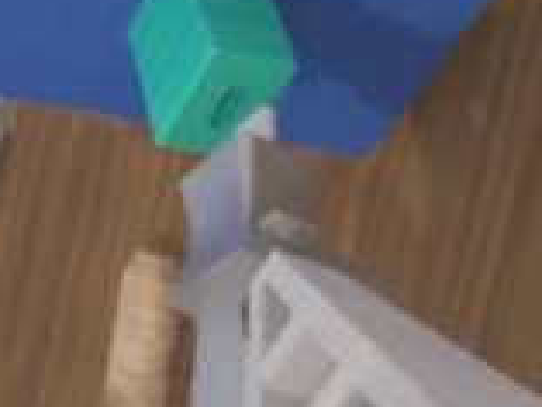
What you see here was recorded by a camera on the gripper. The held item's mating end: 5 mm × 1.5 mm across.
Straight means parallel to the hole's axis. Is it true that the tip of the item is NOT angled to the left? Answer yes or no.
yes
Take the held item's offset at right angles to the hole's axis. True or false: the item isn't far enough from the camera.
True
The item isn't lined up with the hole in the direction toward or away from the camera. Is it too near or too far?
Too near
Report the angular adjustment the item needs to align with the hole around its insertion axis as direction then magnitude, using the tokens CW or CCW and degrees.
CCW 11
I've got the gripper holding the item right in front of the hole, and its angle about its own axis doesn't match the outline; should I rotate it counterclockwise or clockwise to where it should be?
Rotate it 11° counterclockwise.
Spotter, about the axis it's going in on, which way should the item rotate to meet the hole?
Counterclockwise
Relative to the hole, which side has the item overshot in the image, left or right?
Right
